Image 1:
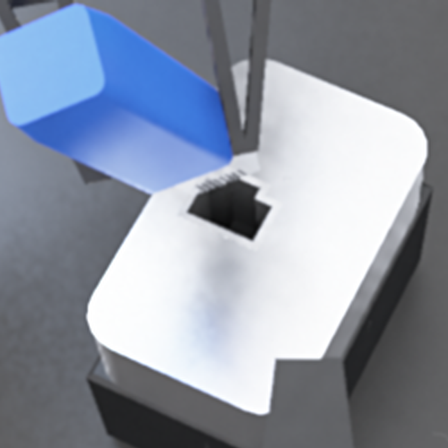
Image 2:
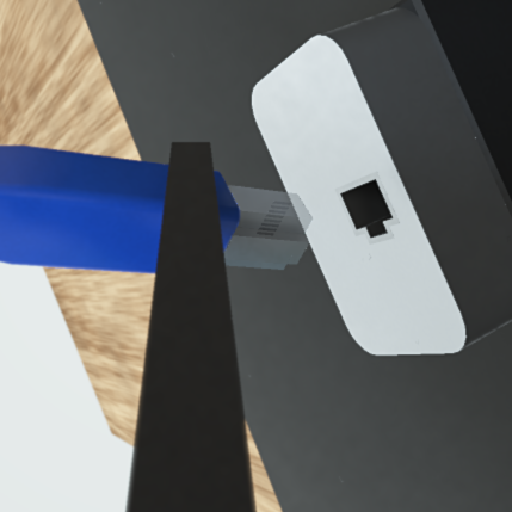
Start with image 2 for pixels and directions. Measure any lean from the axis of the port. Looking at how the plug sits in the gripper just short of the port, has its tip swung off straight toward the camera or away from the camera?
Its tip has swung 11° away from the camera.
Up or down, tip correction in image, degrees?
Up 25°
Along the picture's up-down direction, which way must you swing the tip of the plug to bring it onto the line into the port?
Upward
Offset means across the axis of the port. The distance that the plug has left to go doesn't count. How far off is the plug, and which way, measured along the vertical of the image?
1.1 mm toward the top
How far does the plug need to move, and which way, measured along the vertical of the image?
1.1 mm toward the bottom
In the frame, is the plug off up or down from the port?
up
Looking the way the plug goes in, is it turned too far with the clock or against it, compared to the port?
Against it
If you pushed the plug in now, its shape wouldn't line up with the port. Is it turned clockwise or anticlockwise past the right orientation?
It's turned anticlockwise past it.
